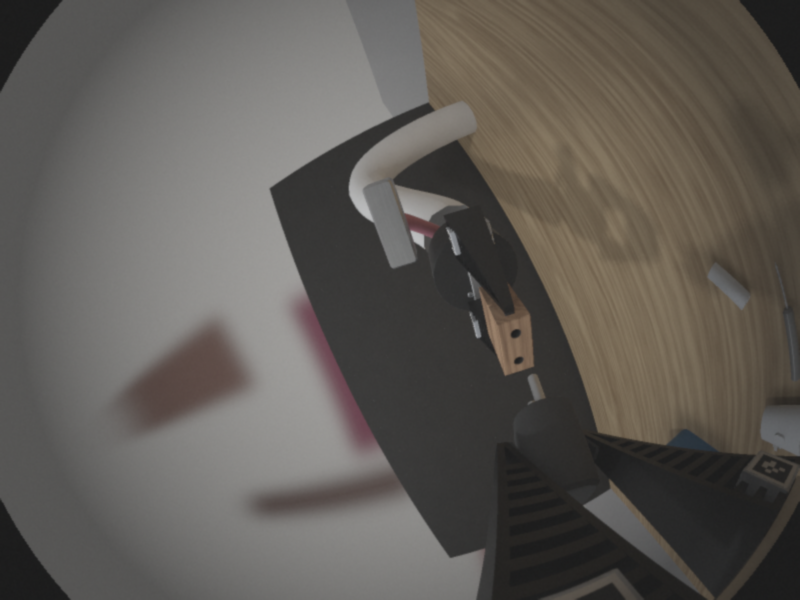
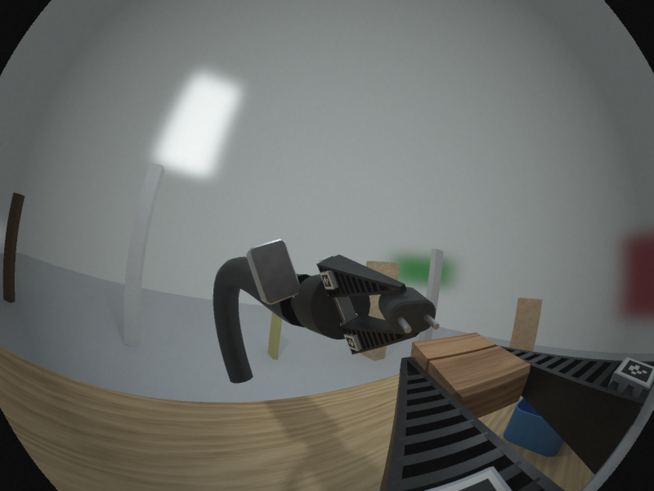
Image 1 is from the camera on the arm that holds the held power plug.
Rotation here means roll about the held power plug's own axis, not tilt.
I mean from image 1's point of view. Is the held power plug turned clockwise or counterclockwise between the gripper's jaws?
Counterclockwise
